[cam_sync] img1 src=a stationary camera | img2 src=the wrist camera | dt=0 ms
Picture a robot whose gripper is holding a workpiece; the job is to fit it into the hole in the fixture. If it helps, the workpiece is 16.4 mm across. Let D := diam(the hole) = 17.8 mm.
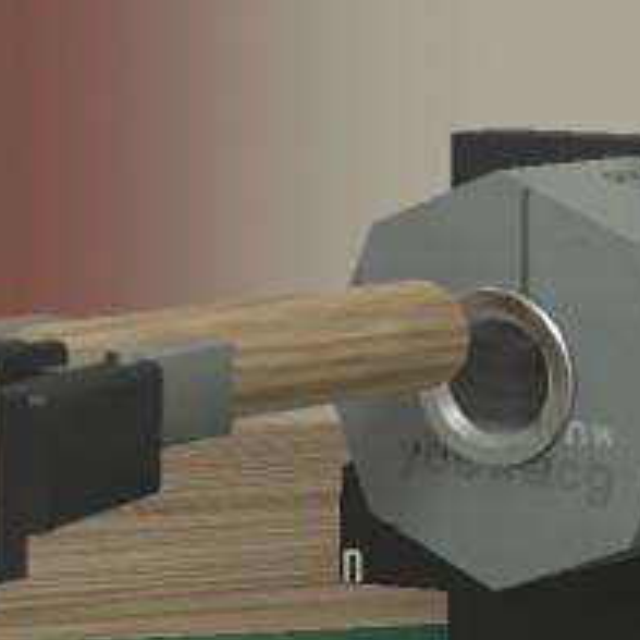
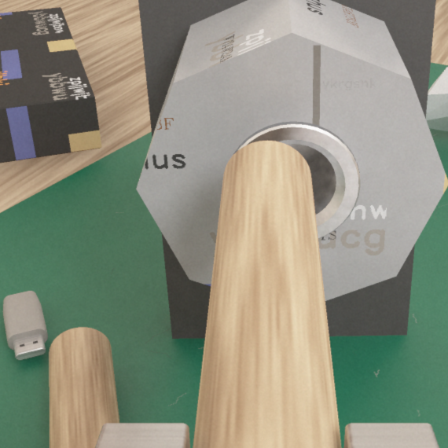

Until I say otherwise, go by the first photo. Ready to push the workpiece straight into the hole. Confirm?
No. Move the workpiece 0.81 cm down in the image and 0.33 cm toward the camera. Then slide it straight in.
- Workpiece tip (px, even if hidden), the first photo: (426, 334)
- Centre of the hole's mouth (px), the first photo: (491, 378)
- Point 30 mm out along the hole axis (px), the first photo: (374, 398)
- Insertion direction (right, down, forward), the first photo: [0.74, -0.06, 0.67]
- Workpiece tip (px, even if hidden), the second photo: (267, 178)
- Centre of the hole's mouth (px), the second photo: (293, 187)
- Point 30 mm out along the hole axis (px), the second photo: (298, 270)
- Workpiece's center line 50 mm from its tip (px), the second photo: (267, 349)
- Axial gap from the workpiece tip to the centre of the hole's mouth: 0.96 cm
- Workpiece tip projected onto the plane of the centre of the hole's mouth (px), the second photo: (267, 155)
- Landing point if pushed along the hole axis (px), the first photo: (462, 328)
